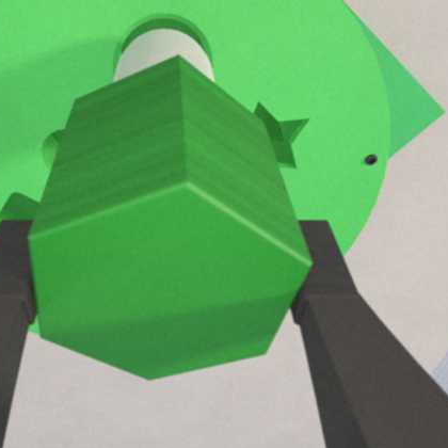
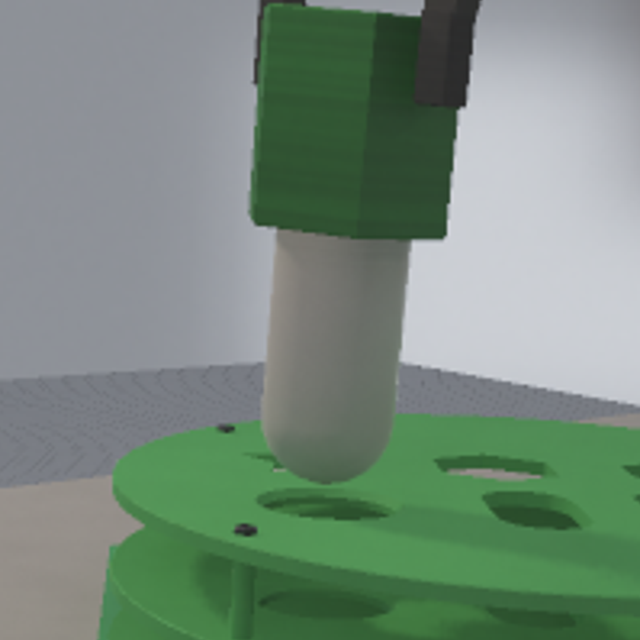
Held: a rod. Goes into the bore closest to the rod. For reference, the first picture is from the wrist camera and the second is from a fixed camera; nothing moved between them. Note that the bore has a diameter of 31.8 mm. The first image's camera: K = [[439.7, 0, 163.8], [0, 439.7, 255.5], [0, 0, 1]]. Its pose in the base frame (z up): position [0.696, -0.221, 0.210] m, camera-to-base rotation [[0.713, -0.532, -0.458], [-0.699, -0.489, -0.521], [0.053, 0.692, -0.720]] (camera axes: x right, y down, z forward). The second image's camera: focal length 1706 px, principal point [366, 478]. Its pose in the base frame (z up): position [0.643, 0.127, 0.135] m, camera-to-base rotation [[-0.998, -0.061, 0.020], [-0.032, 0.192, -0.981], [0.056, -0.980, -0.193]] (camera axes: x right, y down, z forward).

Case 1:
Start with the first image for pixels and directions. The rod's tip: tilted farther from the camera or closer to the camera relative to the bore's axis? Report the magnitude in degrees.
0 degrees
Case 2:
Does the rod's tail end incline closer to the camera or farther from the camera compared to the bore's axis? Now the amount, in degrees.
0 degrees
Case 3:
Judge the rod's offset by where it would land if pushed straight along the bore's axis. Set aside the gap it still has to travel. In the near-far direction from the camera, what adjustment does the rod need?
Move it farther from the camera.
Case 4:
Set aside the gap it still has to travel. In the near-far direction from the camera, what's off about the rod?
It's too near the camera.
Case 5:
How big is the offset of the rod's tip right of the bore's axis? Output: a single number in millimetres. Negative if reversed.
+0.5
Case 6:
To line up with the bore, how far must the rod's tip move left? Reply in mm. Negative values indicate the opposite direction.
+0.5
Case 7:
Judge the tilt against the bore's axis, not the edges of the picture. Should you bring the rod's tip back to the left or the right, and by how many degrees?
The left, 3°
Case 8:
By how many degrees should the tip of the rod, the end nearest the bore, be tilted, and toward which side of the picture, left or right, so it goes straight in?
3° to the left
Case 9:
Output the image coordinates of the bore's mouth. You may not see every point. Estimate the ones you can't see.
[162, 68]
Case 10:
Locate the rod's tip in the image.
[164, 65]
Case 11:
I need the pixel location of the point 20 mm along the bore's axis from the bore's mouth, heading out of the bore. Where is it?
[166, 91]
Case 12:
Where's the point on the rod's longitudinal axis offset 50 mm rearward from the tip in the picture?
[164, 138]
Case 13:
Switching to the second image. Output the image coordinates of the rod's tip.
[322, 481]
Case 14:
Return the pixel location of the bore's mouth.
[330, 502]
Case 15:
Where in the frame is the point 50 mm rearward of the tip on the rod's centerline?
[340, 269]
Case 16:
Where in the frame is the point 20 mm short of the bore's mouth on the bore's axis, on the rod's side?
[335, 419]
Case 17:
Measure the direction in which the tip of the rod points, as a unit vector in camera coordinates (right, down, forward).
[-0.09, 0.97, 0.23]
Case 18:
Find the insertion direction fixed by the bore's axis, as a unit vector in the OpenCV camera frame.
[-0.06, 0.98, 0.19]
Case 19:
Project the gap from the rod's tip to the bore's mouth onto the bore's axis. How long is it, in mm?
5.6 mm
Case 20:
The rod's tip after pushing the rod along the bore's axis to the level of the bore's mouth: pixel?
[321, 504]
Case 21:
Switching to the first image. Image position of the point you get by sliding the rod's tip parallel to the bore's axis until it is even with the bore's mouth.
[163, 59]
